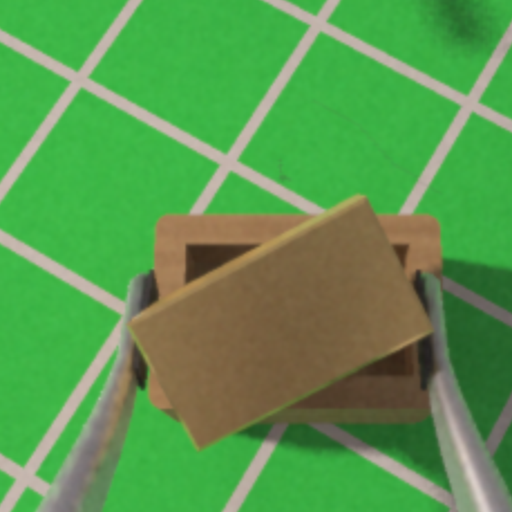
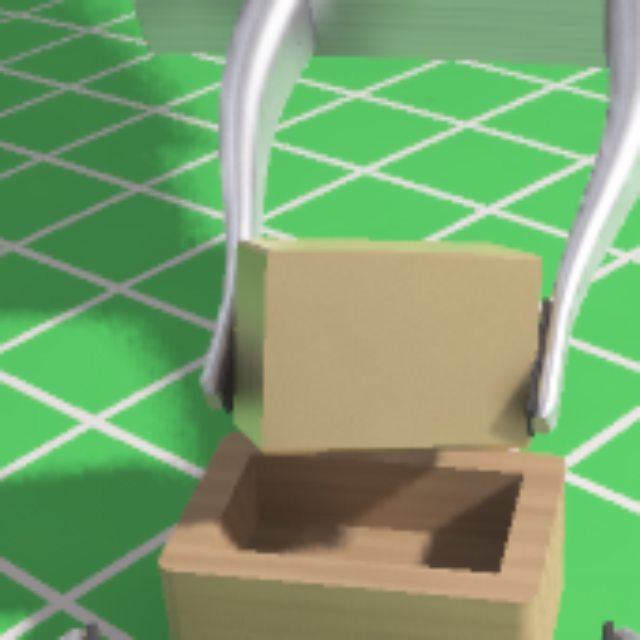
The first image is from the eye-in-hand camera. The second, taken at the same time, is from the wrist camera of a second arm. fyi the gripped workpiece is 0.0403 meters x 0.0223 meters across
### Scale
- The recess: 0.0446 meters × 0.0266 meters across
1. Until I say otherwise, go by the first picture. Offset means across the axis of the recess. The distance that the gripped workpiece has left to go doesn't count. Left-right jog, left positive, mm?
-1.9 mm
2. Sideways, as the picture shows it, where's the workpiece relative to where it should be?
Too far left
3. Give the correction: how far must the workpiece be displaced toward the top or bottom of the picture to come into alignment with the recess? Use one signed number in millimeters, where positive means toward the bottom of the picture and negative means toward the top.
-1.7 mm
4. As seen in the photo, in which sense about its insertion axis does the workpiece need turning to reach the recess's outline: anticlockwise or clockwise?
clockwise
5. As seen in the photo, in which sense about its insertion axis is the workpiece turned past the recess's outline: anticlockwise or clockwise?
anticlockwise
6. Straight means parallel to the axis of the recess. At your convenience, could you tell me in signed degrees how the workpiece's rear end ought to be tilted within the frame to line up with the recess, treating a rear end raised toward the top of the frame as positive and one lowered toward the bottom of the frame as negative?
+22°
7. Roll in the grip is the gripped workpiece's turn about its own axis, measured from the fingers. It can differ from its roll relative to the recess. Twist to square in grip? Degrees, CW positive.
+28°
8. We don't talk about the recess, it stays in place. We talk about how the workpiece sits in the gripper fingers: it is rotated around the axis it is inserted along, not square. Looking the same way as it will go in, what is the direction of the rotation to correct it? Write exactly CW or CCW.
CW
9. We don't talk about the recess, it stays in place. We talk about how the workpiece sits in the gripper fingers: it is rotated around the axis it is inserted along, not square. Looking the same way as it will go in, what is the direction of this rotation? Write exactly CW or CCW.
CCW
